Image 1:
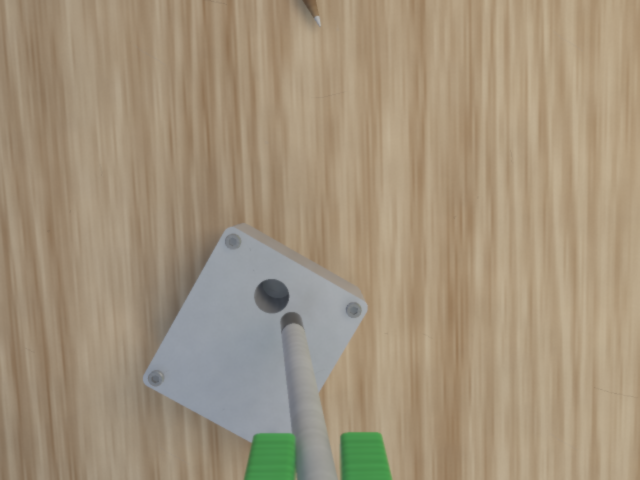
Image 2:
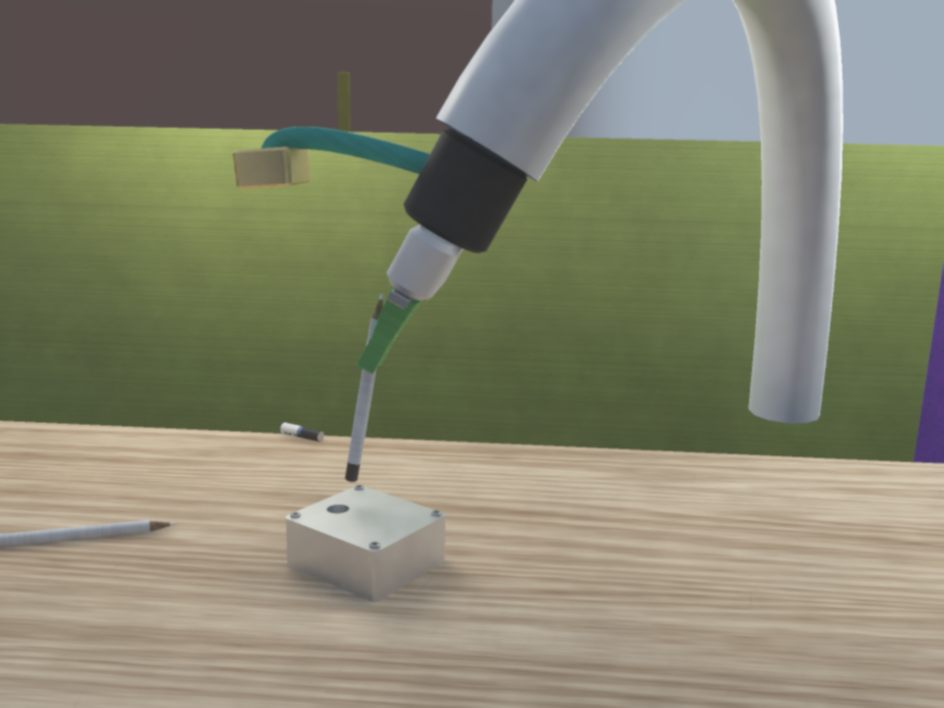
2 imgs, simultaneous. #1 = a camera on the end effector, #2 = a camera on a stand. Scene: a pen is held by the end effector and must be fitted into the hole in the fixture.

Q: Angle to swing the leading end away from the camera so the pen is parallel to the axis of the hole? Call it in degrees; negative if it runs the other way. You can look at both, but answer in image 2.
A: 4

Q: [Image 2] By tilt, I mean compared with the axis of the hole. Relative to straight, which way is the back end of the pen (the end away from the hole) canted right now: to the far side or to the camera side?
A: Far side

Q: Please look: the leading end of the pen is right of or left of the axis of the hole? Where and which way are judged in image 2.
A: Right

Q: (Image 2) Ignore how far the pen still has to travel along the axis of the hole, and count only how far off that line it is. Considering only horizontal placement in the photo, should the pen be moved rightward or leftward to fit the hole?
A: It should be moved leftward.

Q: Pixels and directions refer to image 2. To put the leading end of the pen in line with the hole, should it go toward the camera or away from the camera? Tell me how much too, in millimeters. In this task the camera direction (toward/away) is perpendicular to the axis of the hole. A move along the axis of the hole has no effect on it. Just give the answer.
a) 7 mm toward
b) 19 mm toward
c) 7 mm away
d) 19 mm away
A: a

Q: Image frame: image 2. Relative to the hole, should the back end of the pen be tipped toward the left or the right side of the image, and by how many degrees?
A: Toward the left side, 10 degrees

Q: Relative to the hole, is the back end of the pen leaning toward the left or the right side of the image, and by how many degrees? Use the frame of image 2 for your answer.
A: Toward the right side, 10 degrees
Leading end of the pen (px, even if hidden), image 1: x=291, y=321
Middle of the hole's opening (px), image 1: x=271, y=296
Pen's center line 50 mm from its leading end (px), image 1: x=301, y=386
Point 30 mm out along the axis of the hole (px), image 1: x=264, y=312
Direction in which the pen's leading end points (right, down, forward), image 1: [-0.12, -0.23, 0.97]
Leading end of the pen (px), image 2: x=350, y=480
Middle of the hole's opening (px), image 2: x=337, y=508
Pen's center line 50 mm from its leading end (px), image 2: x=362, y=408
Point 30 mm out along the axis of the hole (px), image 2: x=337, y=466
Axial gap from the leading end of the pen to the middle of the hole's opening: 17 mm
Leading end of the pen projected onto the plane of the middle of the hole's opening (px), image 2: x=351, y=504
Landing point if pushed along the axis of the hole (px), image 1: x=293, y=311

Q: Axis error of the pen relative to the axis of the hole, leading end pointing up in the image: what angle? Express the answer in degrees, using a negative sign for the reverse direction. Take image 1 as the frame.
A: 8

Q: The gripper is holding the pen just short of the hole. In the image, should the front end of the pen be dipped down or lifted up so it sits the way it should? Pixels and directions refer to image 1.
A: down
